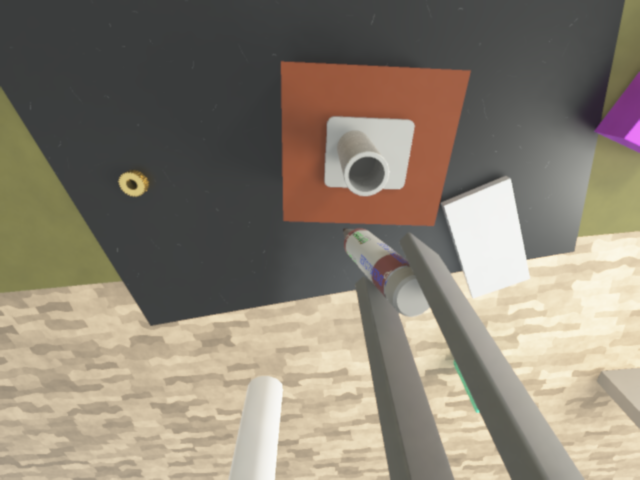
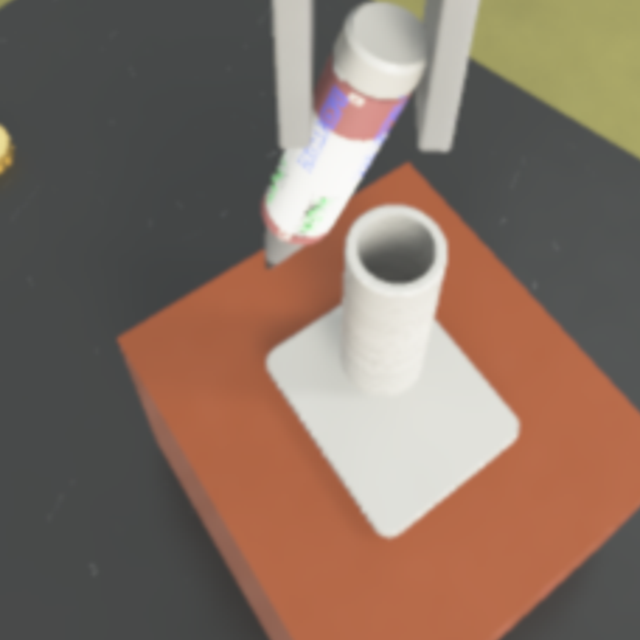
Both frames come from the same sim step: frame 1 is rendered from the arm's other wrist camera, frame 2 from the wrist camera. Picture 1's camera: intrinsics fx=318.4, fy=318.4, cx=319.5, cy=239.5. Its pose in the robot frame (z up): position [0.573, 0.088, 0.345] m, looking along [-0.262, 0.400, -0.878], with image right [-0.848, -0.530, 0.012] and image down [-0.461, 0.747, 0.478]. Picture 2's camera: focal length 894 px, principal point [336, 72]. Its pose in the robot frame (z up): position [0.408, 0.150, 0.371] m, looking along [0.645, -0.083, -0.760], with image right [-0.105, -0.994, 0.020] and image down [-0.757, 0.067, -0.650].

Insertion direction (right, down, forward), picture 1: [-0.01, -0.48, 0.88]
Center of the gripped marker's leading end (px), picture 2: [267, 267]
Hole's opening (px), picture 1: [366, 174]

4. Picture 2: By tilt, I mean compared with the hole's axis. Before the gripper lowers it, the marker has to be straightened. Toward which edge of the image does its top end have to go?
Left

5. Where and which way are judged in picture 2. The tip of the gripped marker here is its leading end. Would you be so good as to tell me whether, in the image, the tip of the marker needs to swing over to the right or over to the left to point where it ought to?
It needs to swing 16° over to the right.
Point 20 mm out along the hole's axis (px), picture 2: [402, 206]
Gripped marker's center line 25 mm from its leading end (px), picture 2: [294, 217]
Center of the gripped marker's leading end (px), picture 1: [344, 229]
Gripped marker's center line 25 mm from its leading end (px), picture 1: [357, 241]
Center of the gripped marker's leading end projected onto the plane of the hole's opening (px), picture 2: [269, 281]

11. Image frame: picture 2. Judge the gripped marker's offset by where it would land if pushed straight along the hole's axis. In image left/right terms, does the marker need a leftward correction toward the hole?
No

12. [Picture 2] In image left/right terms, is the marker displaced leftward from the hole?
Yes
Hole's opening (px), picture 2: [396, 247]

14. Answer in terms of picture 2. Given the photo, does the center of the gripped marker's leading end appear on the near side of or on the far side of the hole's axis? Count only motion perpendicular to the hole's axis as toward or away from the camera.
Near side

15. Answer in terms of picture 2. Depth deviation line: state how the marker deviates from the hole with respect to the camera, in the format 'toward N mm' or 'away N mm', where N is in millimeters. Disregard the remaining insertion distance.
toward 10.7 mm
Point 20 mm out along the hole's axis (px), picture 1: [372, 186]
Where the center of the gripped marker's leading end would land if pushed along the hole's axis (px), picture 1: [343, 224]
